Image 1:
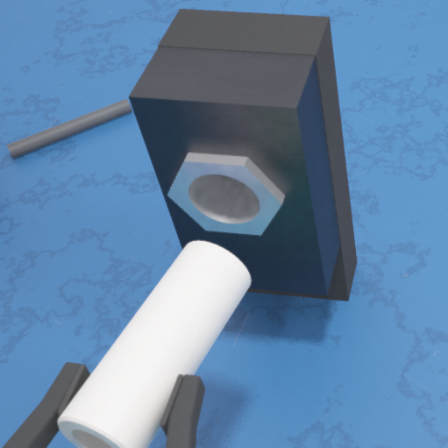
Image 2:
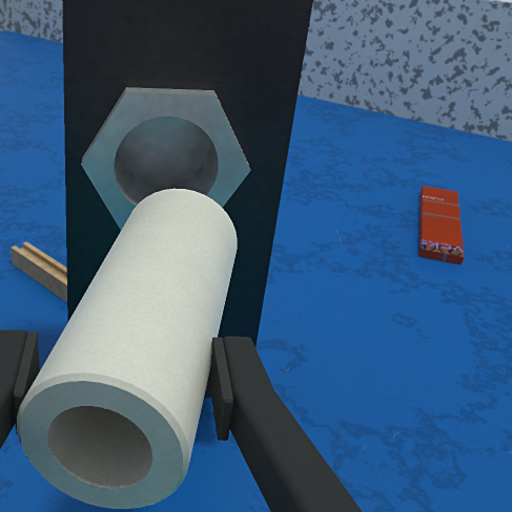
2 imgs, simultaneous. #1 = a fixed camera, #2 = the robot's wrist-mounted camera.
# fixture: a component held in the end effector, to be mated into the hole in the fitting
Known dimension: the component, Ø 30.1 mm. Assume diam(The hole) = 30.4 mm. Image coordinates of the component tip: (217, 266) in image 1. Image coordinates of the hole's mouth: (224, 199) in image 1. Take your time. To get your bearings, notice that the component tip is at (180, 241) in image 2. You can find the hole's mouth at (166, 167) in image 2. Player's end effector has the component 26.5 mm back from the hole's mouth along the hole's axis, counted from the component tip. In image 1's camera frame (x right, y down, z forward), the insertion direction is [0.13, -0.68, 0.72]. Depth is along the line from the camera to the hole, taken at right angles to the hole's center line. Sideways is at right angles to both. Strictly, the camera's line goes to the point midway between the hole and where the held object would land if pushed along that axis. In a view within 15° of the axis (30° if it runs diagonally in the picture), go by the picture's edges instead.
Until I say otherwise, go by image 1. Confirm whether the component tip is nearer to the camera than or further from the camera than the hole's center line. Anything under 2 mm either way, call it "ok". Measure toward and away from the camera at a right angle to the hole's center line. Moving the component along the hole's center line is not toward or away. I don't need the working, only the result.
further
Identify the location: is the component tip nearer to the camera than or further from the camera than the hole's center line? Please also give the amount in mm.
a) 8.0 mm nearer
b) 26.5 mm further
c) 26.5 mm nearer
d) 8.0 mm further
d
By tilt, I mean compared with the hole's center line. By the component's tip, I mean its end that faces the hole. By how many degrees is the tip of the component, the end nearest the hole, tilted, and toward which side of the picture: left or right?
12° to the right
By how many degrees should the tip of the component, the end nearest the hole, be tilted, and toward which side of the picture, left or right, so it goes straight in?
12° to the left
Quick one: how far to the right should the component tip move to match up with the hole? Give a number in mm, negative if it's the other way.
-7.3
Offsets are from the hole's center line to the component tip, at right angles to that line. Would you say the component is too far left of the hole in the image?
No
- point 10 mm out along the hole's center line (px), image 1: (216, 217)
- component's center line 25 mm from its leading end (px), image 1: (183, 316)
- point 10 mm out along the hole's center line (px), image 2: (167, 180)
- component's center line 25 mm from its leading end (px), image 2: (161, 288)
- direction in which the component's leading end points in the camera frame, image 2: [0.24, -0.49, 0.84]
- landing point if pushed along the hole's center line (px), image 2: (175, 200)
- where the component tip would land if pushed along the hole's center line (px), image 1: (236, 216)
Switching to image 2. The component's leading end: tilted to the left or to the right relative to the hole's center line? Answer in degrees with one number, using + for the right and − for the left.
13
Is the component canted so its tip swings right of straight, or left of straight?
Right
